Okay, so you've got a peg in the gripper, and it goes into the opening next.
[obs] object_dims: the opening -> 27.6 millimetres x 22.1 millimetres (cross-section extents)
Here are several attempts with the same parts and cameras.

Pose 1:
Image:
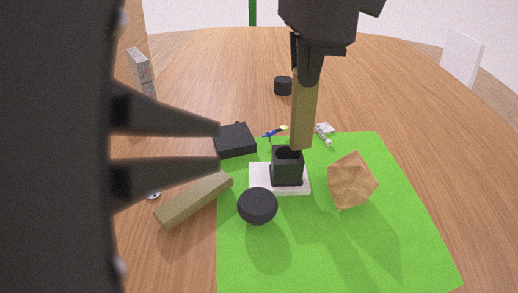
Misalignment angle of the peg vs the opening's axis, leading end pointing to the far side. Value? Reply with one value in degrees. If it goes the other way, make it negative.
4
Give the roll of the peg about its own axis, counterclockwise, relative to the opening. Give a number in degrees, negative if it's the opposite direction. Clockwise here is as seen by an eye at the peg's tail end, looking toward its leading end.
8
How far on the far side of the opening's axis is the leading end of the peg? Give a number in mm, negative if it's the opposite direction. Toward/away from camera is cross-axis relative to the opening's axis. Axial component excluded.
15
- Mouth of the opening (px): (287, 153)
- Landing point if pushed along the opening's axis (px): (300, 146)
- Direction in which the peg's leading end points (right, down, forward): [0.04, 0.74, 0.67]

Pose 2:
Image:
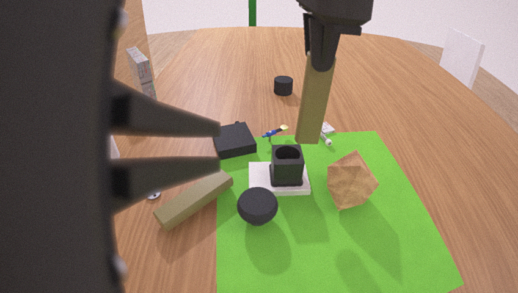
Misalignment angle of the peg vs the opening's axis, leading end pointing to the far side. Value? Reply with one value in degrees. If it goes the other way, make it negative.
-1
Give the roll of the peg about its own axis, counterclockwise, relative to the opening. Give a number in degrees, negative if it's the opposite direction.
0
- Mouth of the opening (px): (287, 153)
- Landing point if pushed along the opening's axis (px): (304, 155)
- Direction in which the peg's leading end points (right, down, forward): [-0.05, 0.78, 0.63]

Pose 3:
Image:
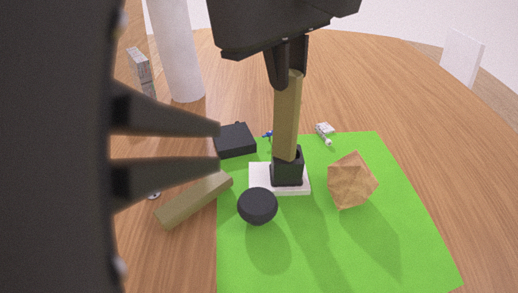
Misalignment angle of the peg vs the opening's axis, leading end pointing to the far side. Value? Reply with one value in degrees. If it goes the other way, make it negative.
-2
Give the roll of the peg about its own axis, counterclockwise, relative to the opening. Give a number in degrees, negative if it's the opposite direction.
-32
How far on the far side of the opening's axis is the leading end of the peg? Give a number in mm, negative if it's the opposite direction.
-5
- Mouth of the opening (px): (287, 153)
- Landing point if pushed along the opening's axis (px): (283, 156)
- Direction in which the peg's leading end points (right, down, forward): [0.00, 0.80, 0.60]

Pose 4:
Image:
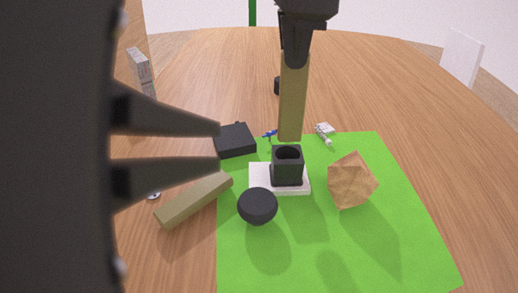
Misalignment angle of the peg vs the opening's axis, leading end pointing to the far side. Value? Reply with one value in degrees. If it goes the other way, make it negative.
0
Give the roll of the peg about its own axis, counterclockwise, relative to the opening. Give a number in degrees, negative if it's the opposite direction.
0
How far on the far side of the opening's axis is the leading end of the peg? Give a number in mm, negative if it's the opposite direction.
0
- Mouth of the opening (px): (287, 153)
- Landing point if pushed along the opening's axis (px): (287, 153)
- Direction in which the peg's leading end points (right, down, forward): [0.00, 0.77, 0.63]

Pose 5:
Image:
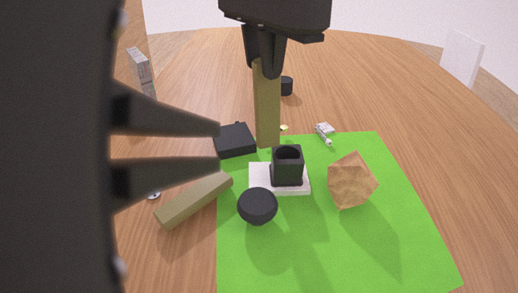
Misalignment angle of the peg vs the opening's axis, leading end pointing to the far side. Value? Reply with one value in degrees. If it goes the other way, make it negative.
0
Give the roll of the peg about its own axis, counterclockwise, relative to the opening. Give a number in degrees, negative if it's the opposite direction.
12
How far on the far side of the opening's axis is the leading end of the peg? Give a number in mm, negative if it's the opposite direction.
3
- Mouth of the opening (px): (287, 153)
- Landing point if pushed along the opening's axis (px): (267, 151)
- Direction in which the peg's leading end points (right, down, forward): [0.04, 0.78, 0.63]

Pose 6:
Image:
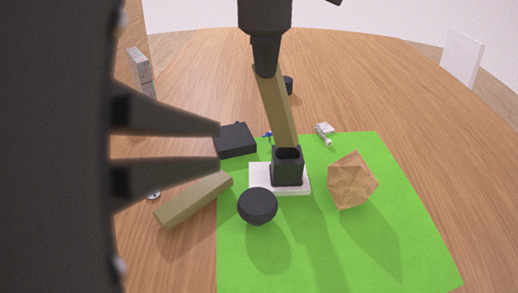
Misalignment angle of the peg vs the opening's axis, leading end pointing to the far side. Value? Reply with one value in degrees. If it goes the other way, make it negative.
-6
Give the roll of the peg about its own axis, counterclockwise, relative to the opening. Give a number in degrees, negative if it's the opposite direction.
-25
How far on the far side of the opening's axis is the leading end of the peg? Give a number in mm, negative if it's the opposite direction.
3
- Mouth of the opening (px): (287, 153)
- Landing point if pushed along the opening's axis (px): (286, 151)
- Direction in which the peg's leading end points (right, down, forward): [0.28, 0.83, 0.49]

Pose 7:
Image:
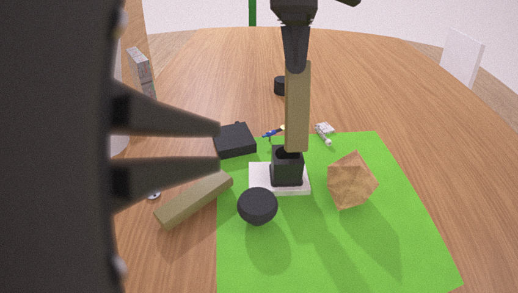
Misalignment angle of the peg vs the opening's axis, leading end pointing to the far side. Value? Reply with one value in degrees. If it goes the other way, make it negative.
-17
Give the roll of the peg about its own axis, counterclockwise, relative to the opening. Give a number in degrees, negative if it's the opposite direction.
0
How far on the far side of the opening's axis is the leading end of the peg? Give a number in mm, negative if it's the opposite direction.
-2
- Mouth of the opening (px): (287, 153)
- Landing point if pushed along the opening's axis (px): (295, 156)
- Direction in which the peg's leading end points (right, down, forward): [0.03, 0.93, 0.38]
